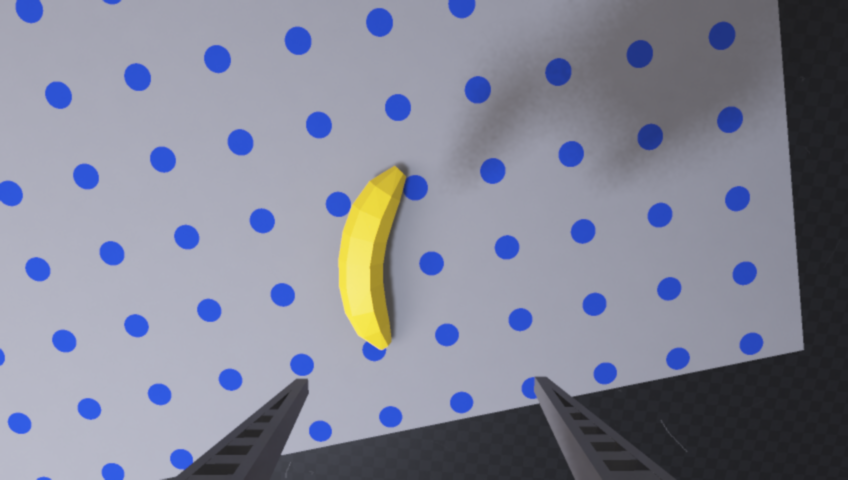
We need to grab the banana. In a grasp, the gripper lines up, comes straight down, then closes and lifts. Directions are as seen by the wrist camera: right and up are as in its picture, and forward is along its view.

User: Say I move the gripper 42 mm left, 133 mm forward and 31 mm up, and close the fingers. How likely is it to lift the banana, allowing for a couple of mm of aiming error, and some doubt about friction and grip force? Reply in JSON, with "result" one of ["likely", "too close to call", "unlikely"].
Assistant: {"result": "too close to call"}

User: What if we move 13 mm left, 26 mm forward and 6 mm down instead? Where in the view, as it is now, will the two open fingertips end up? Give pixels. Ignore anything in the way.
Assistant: (295, 378) and (488, 377)
